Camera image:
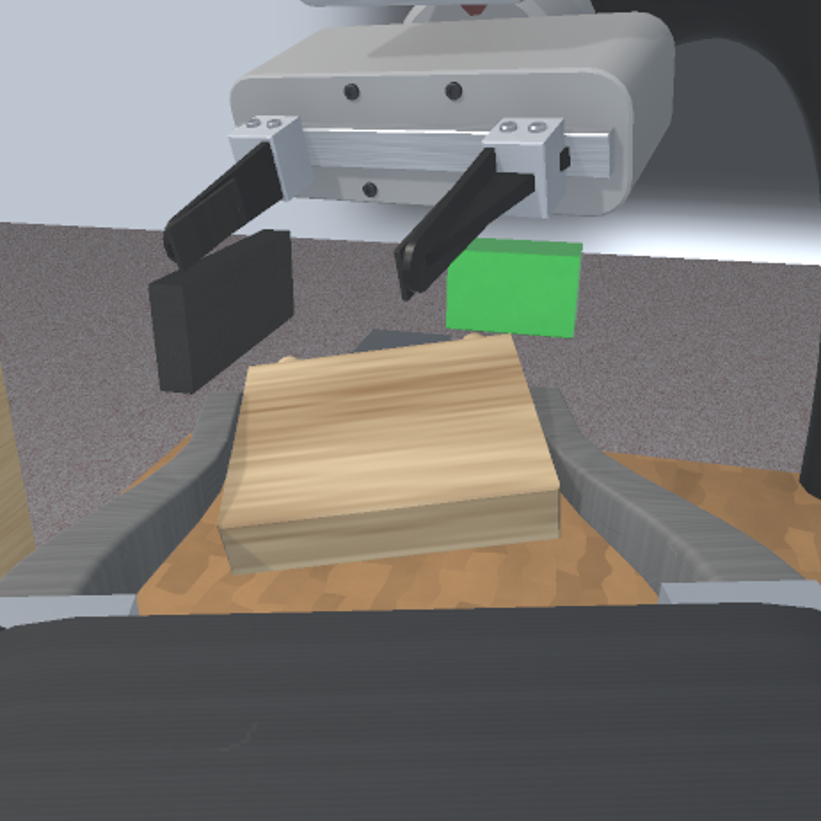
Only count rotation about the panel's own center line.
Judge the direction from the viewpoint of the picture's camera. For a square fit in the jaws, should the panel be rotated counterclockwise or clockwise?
clockwise
